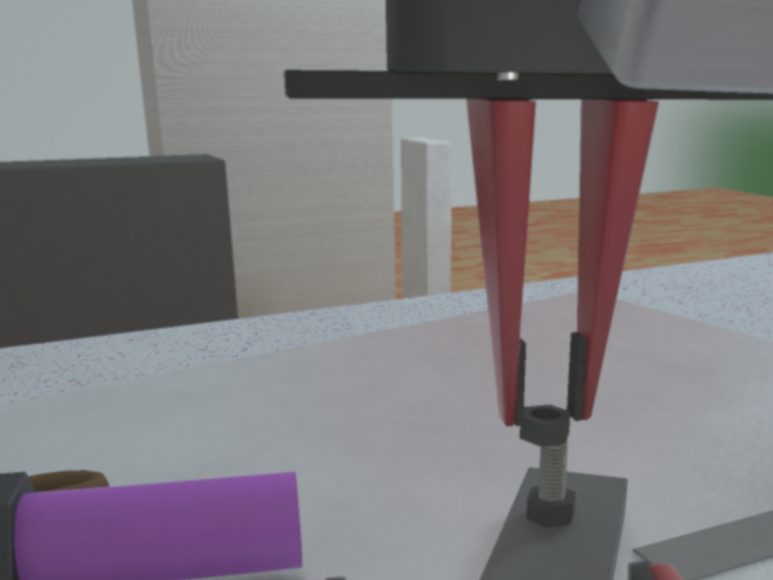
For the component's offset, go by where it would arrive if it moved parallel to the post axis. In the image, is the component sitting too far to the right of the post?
No
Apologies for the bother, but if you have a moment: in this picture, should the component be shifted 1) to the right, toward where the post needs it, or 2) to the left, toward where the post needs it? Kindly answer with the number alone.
1
